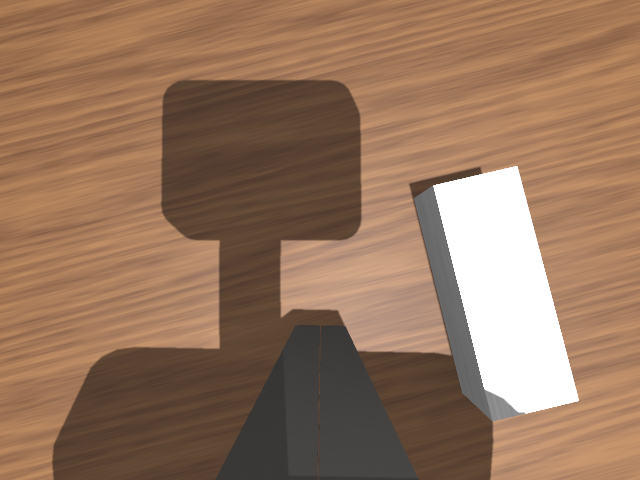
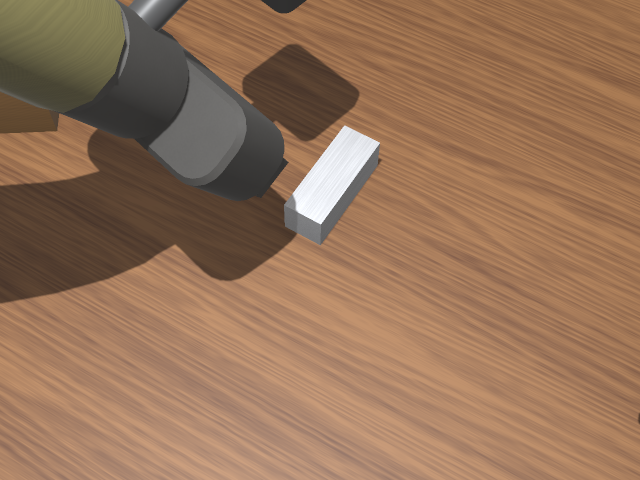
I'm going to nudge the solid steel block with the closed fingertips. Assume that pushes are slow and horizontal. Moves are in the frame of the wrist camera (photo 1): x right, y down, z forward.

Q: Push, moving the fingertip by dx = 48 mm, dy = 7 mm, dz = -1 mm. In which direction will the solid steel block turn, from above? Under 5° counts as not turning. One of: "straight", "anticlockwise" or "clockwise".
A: anticlockwise
